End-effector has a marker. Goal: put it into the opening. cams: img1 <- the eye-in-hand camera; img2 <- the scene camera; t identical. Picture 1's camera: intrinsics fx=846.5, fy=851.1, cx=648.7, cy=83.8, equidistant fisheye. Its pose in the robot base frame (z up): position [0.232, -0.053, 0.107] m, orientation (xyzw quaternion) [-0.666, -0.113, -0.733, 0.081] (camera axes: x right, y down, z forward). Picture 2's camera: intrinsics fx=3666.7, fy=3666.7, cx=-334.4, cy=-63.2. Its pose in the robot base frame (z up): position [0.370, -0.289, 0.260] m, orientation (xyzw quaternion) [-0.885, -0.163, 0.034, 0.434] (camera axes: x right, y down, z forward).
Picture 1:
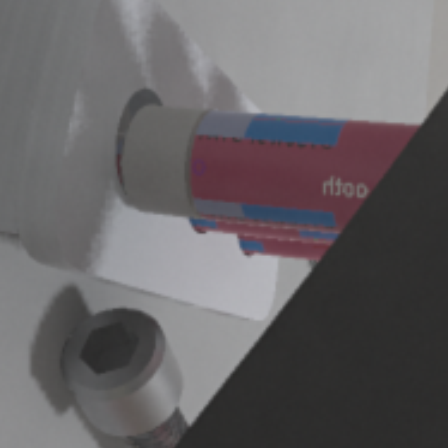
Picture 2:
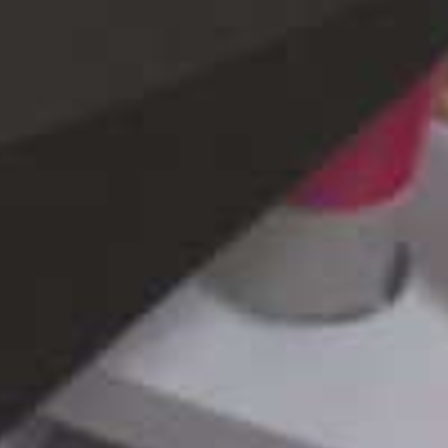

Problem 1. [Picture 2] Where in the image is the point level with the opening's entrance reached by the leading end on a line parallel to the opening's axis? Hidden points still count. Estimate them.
(286, 262)
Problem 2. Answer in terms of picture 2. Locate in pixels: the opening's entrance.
(303, 249)
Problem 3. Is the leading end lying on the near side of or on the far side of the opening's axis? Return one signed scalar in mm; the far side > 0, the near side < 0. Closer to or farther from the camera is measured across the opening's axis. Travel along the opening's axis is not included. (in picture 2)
-2.3
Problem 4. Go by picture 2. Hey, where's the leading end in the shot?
(288, 254)
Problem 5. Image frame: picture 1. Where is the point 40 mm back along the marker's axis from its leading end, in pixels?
(361, 177)
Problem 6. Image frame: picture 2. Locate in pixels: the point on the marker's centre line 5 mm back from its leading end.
(298, 214)
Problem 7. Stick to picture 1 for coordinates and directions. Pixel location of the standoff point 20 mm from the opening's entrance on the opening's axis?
(245, 155)
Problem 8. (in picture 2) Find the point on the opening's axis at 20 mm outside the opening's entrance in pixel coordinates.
(346, 85)
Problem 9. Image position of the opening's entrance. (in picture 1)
(143, 145)
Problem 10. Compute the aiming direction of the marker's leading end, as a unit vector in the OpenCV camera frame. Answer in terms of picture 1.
[-0.99, -0.06, -0.09]
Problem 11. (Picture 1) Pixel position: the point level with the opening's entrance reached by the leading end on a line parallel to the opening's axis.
(138, 157)
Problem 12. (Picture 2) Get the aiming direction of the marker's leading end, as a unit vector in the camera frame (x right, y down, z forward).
[-0.08, 0.78, 0.62]
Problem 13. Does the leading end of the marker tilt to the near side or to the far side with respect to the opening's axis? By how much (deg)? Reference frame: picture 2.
0°
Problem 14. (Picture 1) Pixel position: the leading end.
(143, 158)
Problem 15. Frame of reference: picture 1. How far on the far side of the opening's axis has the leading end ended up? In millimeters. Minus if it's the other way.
-1.6
